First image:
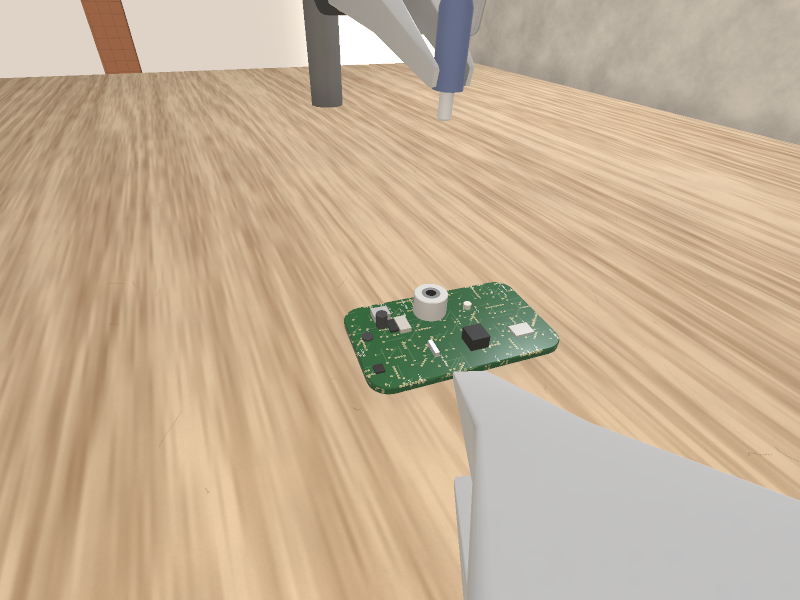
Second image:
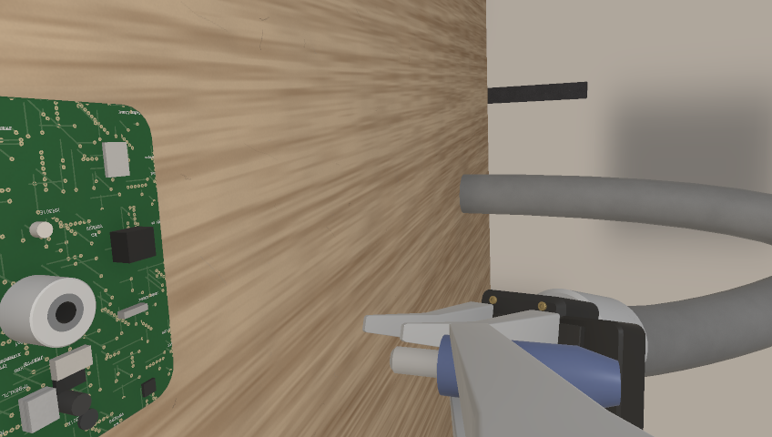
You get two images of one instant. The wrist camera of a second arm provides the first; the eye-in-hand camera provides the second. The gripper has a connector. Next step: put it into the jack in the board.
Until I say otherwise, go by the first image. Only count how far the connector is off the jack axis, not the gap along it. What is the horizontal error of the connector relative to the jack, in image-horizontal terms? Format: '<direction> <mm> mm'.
left 0.8 mm
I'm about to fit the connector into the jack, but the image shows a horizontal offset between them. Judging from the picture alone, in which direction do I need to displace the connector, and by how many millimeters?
Right, 0.8 mm.
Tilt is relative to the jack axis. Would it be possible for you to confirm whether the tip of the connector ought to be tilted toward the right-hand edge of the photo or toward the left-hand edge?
It ought to be tilted toward the right-hand edge.
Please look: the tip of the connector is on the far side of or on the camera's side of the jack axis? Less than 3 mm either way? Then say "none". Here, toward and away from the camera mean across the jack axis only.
camera's side
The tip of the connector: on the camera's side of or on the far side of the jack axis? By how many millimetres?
7.4 mm to the camera's side
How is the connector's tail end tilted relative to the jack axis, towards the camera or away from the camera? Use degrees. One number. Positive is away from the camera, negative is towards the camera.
-1
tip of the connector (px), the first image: [443, 119]
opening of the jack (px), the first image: [431, 292]
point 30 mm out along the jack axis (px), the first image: [435, 242]
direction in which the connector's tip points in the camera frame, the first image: [-0.05, 0.79, 0.60]
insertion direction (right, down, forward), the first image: [-0.03, 0.81, 0.59]
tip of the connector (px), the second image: [392, 359]
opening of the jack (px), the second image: [66, 312]
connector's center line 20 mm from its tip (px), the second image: [487, 369]
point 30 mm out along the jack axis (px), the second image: [155, 324]
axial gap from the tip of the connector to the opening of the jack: 88.3 mm
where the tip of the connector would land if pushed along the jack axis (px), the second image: [89, 318]
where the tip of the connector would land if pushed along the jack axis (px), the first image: [428, 301]
